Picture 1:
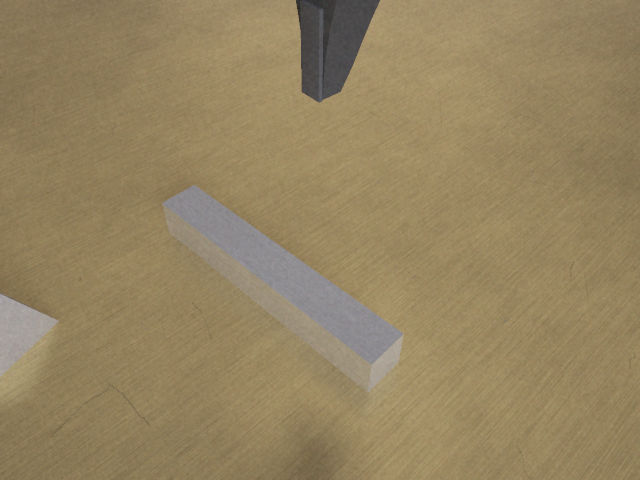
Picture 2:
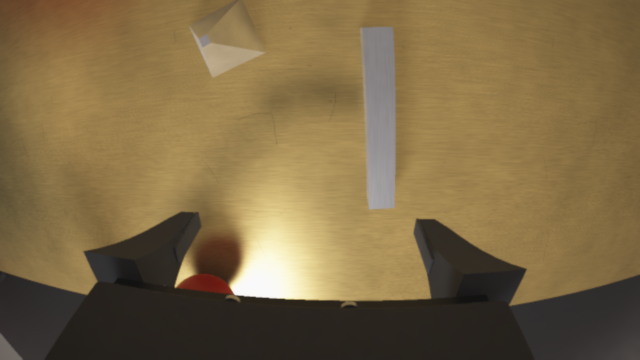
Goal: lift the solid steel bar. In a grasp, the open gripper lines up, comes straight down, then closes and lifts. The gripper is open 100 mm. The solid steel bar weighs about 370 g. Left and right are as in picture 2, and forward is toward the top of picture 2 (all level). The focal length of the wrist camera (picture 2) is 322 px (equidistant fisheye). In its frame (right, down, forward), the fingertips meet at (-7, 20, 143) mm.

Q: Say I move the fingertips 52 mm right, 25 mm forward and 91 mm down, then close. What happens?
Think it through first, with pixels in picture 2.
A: Open fingertips: (317, 114) and (459, 120)
Their height above the table: 13 mm
Way in: clear.
The fingers overlap it by 6 mm from their tips.
Width at the pads: 18 mm
Once gripped, the pads press on it head-on.
Weight: about 370 g
Center of mass: (379, 121), 5 mm horizontally from the middle of where it's gripped
The pads can hold that.
Answer: It's held firmly, and lifts cleanly.

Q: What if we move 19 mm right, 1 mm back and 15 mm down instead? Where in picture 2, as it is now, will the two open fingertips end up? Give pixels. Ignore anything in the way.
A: (245, 206) and (443, 210)

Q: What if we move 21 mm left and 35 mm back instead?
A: (179, 270) and (363, 281)

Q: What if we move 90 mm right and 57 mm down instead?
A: (377, 170) and (518, 175)

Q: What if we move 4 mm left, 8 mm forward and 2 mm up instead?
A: (187, 206) and (408, 213)
